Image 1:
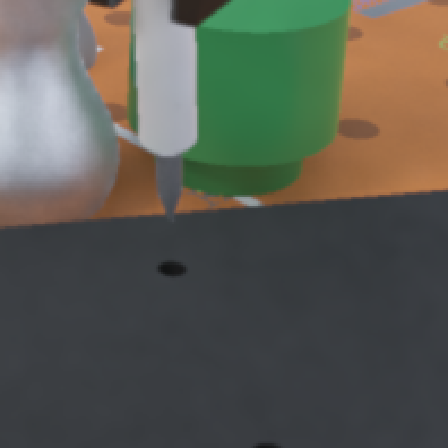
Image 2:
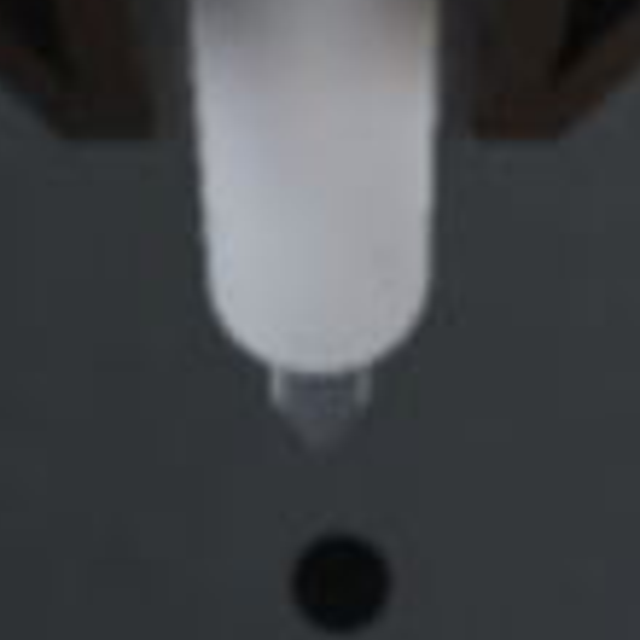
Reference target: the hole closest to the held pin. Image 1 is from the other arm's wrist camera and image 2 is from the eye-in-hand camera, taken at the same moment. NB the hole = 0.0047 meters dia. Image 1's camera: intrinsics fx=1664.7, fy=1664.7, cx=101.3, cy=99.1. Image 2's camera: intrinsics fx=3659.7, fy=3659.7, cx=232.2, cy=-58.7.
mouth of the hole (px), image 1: (171, 269)
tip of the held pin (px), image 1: (170, 220)
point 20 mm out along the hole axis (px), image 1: (178, 159)
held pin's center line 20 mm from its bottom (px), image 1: (167, 116)
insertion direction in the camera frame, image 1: [-0.04, 0.90, 0.43]
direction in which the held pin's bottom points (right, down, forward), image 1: [0.05, 0.81, 0.58]
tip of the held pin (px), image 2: (321, 447)
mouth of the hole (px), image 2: (340, 583)
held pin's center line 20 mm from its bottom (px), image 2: (317, 230)
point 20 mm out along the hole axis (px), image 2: (343, 483)
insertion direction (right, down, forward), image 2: [0.02, 0.37, 0.93]
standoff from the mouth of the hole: 11 mm
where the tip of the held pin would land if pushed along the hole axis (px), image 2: (321, 504)
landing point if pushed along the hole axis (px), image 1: (166, 280)
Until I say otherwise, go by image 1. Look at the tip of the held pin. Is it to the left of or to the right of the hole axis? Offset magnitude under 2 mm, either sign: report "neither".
neither
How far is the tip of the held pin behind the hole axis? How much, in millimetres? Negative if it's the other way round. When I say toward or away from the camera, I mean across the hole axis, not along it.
-4
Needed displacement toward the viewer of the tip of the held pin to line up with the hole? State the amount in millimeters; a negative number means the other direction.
-4
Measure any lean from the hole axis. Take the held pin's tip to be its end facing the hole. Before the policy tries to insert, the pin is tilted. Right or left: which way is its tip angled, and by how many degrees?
Right, 4 degrees
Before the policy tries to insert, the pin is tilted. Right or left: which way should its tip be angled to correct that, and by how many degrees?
Left, 4 degrees
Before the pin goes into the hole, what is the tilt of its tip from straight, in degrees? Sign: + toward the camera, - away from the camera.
-10°
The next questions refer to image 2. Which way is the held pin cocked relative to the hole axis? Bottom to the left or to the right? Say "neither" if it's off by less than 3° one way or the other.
neither
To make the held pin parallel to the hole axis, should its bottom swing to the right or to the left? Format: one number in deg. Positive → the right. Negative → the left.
0
